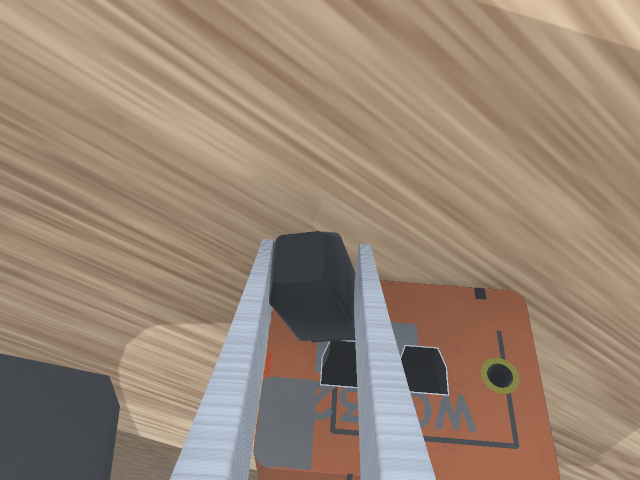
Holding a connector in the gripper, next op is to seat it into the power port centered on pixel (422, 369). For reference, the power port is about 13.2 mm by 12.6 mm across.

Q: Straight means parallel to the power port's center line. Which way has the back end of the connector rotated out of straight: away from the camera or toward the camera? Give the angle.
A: Toward the camera, 12°
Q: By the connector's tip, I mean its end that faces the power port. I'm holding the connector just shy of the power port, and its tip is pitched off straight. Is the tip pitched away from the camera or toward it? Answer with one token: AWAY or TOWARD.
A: AWAY
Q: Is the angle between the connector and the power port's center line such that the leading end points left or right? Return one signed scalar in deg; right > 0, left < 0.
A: 13
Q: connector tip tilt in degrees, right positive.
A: 13
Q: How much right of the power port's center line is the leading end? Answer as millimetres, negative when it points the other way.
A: -26.6
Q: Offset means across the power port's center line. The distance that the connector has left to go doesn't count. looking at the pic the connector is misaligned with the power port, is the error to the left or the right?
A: to the left
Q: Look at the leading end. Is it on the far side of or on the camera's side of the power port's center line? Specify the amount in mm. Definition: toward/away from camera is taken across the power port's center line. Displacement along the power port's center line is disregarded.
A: far side, 4.8 mm
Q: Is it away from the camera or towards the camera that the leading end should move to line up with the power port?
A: towards
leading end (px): [334, 319]
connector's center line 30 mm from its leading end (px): [306, 271]
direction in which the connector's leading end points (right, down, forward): [0.24, 0.49, 0.84]
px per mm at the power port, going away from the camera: 3.3
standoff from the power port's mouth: 4.7 mm
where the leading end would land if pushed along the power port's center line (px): [333, 327]
